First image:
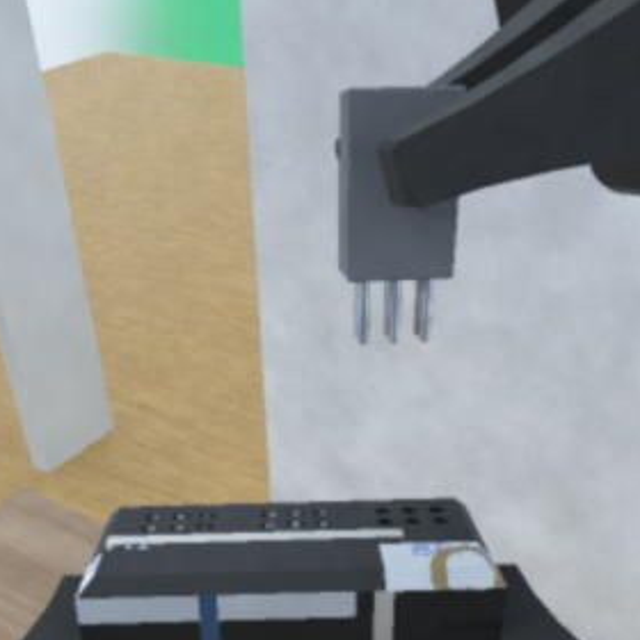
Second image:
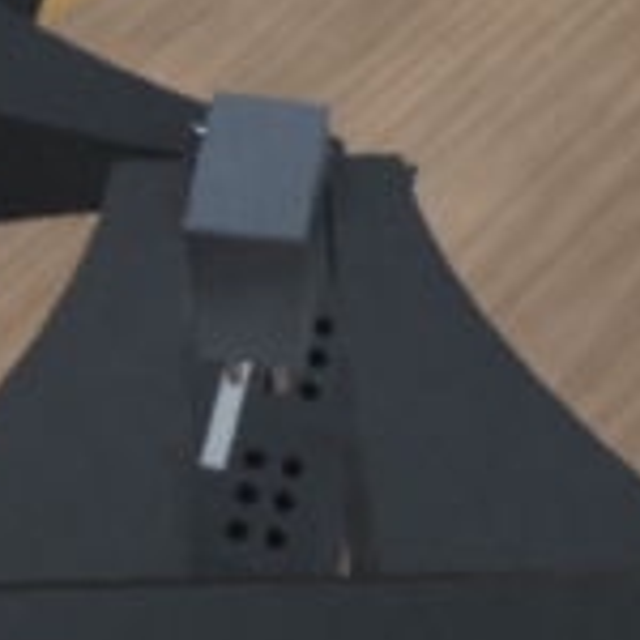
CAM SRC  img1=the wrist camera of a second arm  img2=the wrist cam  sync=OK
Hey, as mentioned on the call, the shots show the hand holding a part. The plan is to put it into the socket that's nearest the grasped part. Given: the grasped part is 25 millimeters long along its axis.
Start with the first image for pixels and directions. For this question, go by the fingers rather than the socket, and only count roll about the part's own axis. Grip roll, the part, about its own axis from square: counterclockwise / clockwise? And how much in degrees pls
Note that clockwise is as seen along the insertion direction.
11° clockwise

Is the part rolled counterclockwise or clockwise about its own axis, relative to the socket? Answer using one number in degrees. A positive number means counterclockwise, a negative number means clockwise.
3
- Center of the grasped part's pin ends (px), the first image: (391, 338)
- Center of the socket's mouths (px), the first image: (411, 515)
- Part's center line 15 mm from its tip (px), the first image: (396, 195)
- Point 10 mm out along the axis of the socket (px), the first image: (415, 440)
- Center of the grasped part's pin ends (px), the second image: (264, 343)
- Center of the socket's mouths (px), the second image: (265, 497)
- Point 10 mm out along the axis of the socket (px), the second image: (263, 450)
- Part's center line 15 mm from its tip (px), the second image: (260, 242)
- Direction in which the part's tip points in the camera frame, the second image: [0.04, 0.54, 0.84]
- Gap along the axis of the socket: 22.4 mm
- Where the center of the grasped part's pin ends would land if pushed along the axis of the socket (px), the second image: (267, 461)
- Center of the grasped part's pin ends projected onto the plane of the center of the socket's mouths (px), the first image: (385, 517)

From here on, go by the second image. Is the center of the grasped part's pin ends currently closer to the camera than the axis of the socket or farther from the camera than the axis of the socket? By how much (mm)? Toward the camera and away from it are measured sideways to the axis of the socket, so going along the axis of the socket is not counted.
3.5 mm farther

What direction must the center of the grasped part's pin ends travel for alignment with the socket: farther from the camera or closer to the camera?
Closer

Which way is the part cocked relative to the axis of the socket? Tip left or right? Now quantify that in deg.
1° right
